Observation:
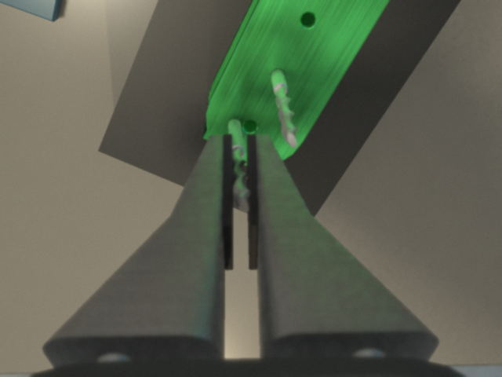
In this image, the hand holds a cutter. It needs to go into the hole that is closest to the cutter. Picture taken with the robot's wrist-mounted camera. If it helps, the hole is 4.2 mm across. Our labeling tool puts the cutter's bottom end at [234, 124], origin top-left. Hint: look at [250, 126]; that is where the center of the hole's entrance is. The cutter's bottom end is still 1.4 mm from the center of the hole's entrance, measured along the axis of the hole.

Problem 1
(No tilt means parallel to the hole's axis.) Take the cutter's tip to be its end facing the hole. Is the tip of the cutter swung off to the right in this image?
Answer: No.

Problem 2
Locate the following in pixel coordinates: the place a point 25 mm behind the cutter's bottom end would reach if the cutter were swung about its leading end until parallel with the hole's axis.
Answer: [234, 162]

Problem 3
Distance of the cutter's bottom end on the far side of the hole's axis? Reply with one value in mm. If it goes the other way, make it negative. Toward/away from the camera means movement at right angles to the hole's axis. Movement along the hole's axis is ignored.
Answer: -1.4

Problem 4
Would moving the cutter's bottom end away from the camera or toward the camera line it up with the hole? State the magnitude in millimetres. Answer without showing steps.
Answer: 1.4 mm away

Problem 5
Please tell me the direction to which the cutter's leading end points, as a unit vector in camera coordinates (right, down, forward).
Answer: [-0.05, -0.38, 0.92]

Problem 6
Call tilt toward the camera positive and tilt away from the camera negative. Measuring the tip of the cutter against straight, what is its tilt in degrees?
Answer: -8°

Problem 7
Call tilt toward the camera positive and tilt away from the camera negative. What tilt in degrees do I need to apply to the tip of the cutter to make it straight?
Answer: +8°

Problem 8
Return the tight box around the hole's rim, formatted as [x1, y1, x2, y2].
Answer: [243, 120, 256, 133]

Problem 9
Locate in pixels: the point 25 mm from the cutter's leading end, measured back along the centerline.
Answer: [237, 150]

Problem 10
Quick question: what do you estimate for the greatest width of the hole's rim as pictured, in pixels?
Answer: 13

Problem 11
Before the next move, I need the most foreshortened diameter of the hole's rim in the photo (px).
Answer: 12

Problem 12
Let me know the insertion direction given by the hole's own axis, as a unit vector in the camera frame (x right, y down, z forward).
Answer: [-0.02, -0.50, 0.86]

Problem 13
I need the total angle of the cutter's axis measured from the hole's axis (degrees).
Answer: 8
